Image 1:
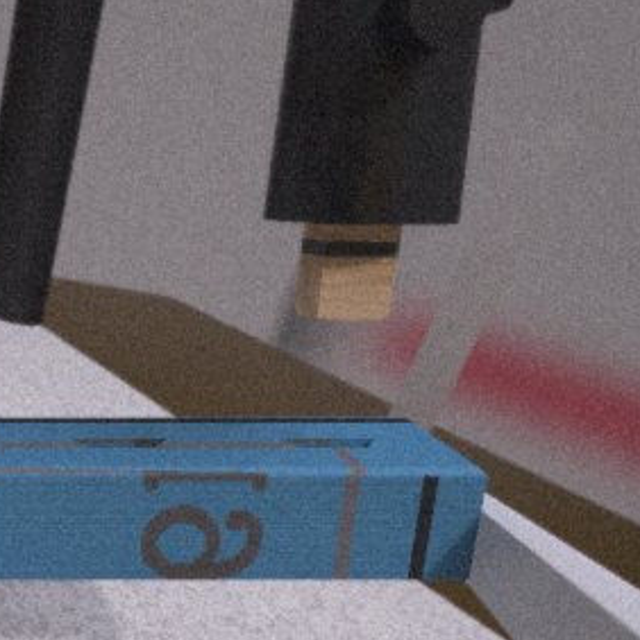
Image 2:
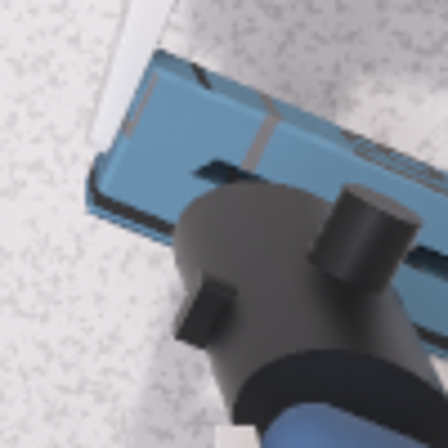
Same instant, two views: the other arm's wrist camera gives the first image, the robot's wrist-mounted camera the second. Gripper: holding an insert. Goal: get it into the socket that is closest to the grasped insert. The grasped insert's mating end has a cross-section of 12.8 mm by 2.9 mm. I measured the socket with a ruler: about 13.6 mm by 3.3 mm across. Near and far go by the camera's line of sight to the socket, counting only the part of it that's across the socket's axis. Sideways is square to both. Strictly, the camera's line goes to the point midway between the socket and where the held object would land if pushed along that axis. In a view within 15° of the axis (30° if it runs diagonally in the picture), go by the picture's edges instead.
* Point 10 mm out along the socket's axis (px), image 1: [338, 374]
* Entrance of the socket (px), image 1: [330, 443]
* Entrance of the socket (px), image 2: [243, 182]
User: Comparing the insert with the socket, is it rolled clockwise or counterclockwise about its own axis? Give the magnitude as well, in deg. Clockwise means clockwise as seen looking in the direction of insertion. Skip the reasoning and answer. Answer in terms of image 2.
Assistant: 0°
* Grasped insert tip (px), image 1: [346, 317]
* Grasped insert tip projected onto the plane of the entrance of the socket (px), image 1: [330, 443]
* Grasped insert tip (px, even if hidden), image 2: [262, 225]
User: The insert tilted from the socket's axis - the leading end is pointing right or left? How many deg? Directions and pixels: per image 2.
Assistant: 0°
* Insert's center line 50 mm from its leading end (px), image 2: [339, 409]
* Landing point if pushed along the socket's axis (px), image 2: [243, 182]
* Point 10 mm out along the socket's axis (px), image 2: [253, 206]
